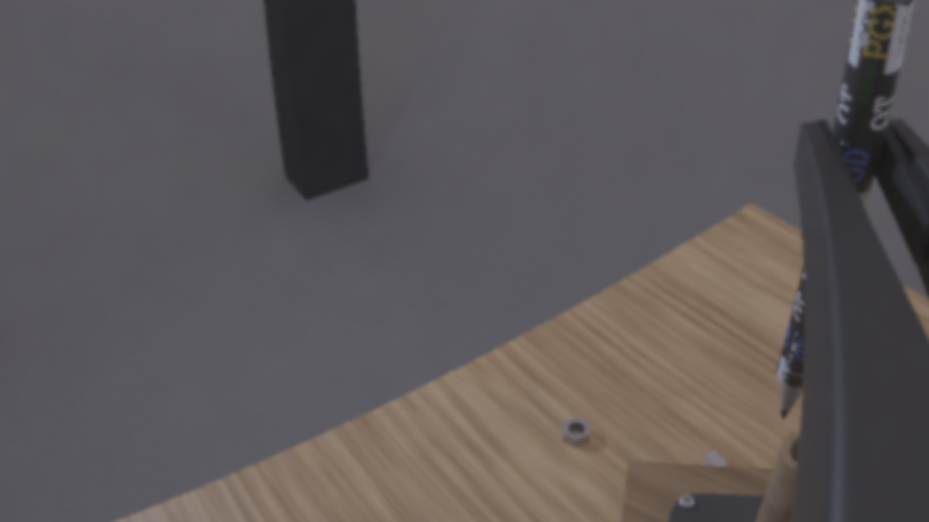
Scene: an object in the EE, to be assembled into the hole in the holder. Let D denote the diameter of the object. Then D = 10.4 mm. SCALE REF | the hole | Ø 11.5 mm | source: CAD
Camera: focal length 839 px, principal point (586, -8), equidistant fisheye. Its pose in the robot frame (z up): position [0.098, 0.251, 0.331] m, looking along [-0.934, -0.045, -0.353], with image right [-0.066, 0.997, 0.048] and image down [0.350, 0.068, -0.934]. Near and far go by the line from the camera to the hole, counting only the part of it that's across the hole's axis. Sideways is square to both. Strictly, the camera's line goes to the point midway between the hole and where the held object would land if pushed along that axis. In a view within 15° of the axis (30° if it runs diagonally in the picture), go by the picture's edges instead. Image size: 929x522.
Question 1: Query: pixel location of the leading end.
(782, 417)

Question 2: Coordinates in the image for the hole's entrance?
(811, 451)

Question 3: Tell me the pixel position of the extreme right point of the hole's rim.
(830, 456)

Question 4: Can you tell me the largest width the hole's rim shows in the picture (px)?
41

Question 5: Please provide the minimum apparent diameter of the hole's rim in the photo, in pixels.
31

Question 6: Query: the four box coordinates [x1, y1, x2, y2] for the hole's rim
[790, 435, 831, 466]

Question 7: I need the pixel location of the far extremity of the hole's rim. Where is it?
(815, 436)

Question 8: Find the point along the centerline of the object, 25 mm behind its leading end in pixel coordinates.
(799, 362)

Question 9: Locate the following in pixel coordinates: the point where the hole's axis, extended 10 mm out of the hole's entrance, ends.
(819, 428)

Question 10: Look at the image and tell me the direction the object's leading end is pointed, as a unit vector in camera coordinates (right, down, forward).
[-0.01, 0.89, 0.45]

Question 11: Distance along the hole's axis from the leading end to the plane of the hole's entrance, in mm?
10 mm

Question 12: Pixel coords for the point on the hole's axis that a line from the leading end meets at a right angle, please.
(818, 429)

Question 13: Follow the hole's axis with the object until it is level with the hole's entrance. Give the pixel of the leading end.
(776, 440)

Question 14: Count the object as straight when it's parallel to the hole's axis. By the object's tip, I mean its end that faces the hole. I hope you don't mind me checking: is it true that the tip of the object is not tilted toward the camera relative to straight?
Yes

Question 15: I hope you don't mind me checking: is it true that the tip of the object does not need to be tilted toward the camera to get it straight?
No

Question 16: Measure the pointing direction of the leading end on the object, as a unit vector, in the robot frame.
[-0.11, 0.03, -0.99]

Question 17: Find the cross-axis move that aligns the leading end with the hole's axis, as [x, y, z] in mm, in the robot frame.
[4.2, 9.4, 0.0]

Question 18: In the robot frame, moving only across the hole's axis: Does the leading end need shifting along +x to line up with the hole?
Yes

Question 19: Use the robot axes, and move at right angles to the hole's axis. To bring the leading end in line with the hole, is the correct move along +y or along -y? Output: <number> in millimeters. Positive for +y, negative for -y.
+9

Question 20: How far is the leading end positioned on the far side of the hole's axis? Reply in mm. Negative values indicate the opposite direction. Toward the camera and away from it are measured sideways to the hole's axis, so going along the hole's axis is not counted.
+1

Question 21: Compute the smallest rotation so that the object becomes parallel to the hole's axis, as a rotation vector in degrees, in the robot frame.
[-2, -6, 0]

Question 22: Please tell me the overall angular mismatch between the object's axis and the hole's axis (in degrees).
7
